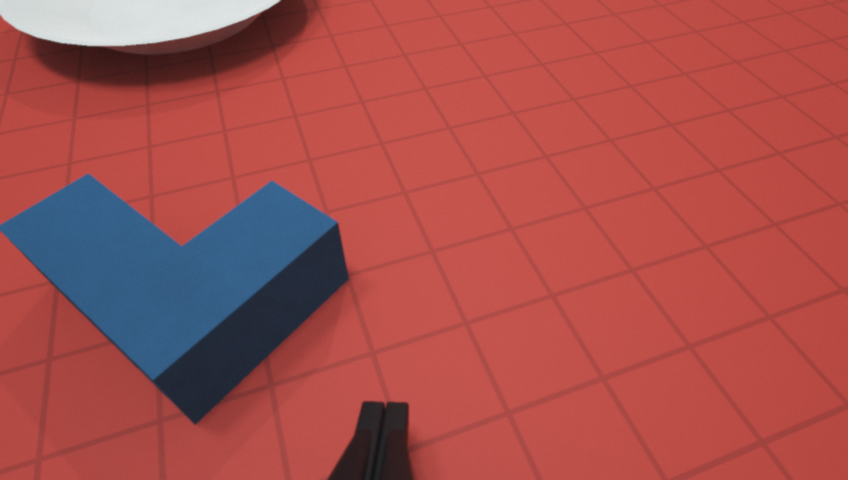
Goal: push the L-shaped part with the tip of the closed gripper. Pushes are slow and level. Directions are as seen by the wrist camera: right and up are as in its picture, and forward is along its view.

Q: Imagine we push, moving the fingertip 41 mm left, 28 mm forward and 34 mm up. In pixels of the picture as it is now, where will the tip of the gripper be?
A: [251, 267]

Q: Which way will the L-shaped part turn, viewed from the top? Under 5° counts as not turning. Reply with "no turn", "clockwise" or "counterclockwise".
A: counterclockwise

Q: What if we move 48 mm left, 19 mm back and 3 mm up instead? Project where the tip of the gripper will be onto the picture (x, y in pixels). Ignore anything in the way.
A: [138, 438]

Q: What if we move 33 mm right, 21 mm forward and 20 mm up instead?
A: [509, 319]
